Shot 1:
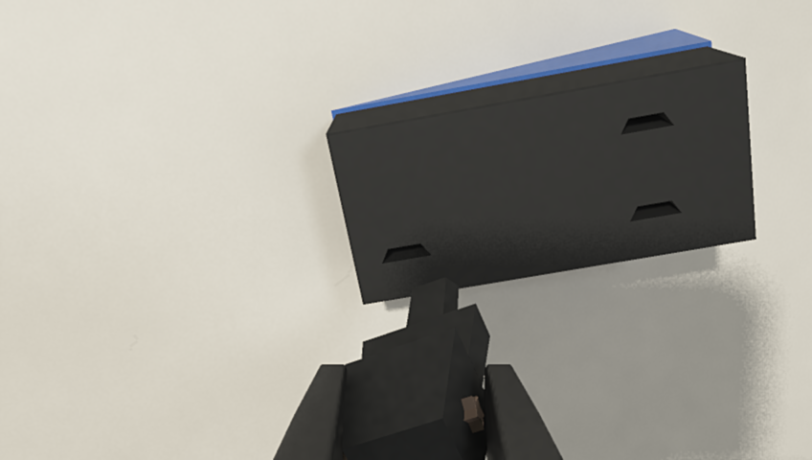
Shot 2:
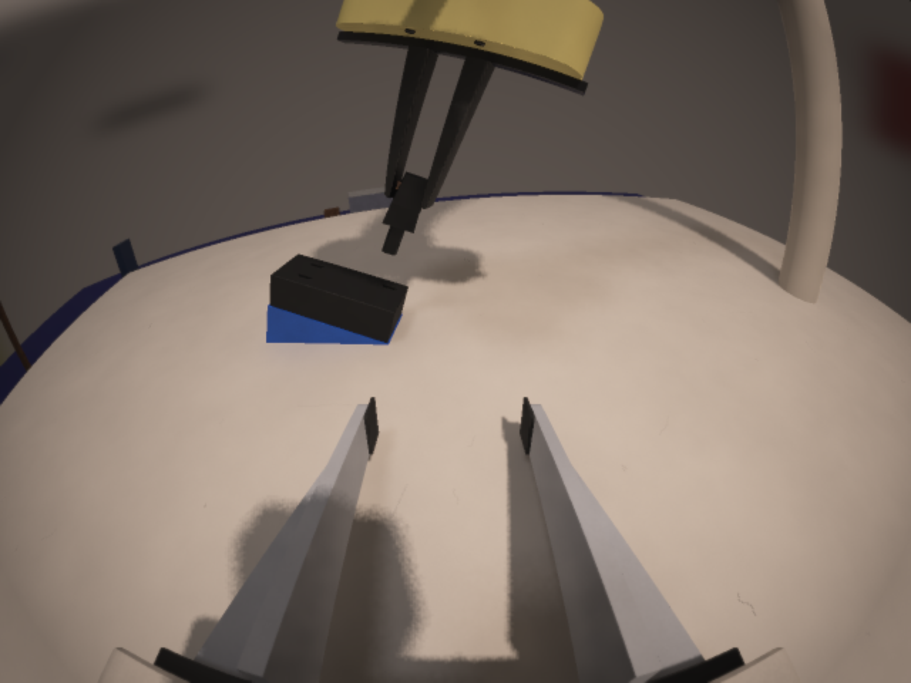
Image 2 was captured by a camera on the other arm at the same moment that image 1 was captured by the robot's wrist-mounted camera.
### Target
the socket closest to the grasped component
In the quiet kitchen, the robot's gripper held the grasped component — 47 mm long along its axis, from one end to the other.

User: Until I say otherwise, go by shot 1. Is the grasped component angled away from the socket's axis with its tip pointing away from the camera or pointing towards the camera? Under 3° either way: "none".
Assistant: towards

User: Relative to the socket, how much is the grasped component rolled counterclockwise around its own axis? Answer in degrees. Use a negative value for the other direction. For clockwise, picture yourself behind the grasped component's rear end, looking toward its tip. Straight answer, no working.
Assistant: 12.6

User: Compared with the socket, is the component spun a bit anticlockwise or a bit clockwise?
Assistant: anticlockwise

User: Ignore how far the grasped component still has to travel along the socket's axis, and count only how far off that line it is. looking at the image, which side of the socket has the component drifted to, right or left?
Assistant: right

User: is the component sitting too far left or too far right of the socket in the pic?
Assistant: too far right

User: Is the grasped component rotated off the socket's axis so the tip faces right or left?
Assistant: right

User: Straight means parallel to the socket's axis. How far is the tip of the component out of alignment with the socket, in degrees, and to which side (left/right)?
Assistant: 3.8 degrees, right

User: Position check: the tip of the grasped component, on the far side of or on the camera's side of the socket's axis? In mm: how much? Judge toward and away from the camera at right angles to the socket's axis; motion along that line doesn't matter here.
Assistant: camera's side, 1.3 mm

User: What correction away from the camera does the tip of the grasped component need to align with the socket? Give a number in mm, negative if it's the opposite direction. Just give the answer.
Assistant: 1.3
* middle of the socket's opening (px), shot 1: (405, 252)
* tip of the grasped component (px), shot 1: (431, 288)
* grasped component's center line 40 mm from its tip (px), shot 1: (414, 434)
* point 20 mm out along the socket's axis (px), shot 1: (403, 292)
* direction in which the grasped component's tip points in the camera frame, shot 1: [0.08, -0.39, 0.92]
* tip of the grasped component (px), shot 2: (388, 253)
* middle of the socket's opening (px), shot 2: (389, 287)
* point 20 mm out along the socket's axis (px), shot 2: (396, 257)
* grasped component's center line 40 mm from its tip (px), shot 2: (412, 188)
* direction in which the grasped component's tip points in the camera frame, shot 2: [-0.37, 0.77, 0.51]
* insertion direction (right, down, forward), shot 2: [-0.29, 0.76, 0.58]
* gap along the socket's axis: 21.2 mm
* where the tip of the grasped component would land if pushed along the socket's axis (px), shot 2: (381, 285)
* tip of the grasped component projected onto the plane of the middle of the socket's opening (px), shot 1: (430, 246)
